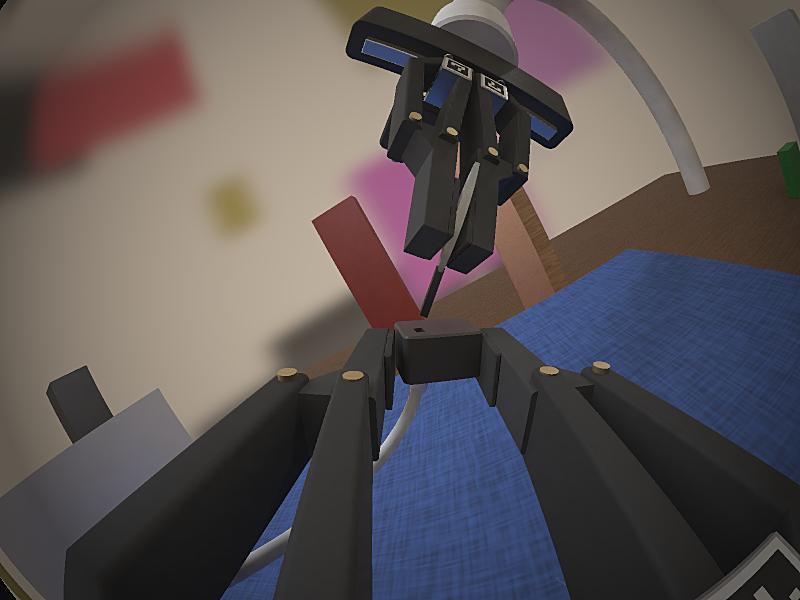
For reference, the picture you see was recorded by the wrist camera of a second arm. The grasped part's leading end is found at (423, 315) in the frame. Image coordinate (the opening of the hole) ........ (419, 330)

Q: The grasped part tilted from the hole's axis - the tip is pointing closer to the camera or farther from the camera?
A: Closer
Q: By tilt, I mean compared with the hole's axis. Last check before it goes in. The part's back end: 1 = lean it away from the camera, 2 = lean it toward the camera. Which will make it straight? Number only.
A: 2
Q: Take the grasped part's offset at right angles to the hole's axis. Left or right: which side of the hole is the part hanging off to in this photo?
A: right
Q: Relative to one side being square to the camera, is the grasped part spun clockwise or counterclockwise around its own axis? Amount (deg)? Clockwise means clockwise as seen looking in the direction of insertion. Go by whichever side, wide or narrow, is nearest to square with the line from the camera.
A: Unclear from this view: probably between 19.0° clockwise and 16.0° counterclockwise. A closer look or another angle would help.
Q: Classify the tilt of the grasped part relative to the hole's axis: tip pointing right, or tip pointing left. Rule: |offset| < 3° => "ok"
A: Left
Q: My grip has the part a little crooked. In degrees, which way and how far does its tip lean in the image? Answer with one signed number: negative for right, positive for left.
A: 19.6°
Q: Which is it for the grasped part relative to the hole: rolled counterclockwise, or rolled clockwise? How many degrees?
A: Hard to tell from this view: somewhere between 34.0° clockwise and 0.0°. I'd look again from closer, or from another side.
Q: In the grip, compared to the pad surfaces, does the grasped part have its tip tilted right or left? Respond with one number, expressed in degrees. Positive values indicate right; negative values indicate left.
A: 0.0
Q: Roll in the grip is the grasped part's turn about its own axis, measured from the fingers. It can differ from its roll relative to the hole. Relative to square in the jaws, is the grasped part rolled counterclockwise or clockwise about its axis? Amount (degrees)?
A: Unclear from this view: somewhere between 37.0° clockwise and 3.0° clockwise. A closer look or another angle would help.
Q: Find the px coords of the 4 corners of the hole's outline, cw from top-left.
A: (413, 328), (421, 327), (425, 331), (416, 332)
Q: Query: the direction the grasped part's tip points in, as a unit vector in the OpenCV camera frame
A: [-0.33, 0.94, 0.11]
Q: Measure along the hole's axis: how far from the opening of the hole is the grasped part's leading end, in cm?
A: 0.4 cm
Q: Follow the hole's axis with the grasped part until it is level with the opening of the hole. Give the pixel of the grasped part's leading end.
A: (423, 327)
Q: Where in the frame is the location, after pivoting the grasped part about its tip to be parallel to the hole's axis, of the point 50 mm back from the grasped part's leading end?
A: (422, 165)
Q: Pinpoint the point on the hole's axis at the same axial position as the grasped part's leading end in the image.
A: (419, 318)
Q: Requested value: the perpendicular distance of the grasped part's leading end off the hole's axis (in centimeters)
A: 0.4 cm
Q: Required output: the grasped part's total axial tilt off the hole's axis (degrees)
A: 19.9°
